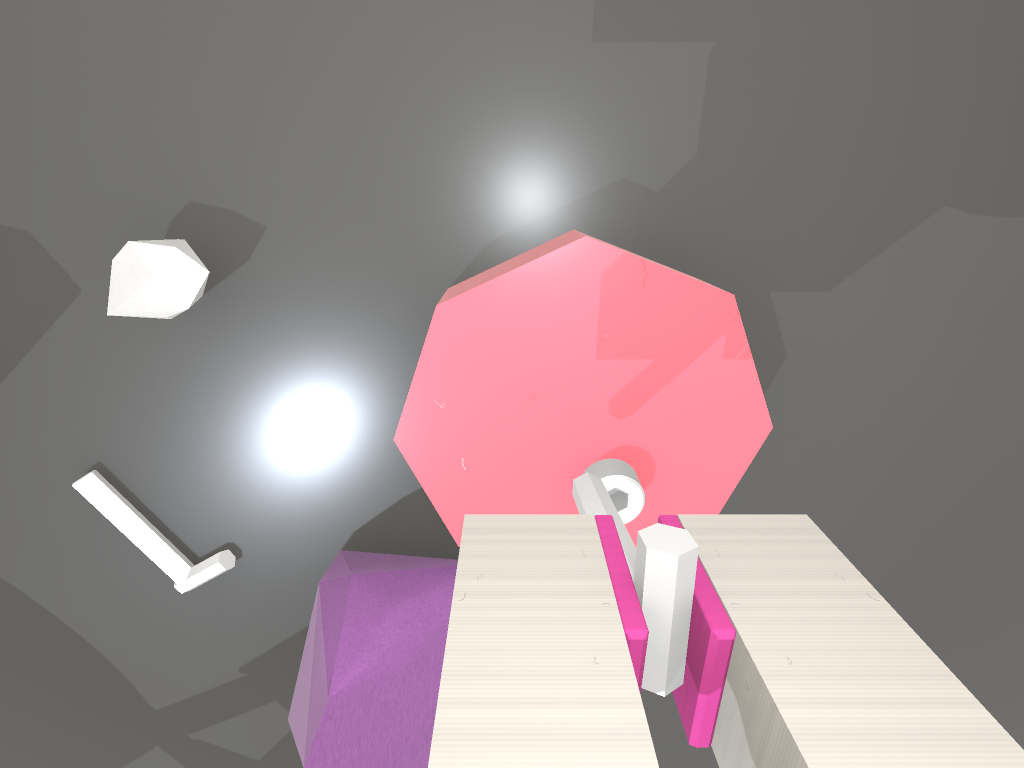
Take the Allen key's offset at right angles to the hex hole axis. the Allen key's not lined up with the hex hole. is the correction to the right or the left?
to the right
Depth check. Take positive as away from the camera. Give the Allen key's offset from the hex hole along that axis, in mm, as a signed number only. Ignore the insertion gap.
-10.1
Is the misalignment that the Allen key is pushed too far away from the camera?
No
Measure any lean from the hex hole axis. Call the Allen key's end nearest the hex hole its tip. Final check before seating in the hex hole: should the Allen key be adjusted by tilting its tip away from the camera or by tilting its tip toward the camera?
It should be adjusted by tilting its tip 5° toward the camera.
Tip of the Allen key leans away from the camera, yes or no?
Yes
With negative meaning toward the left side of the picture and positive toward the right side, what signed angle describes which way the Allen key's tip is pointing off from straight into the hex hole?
-5°
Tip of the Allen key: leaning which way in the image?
Left
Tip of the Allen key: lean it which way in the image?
Right
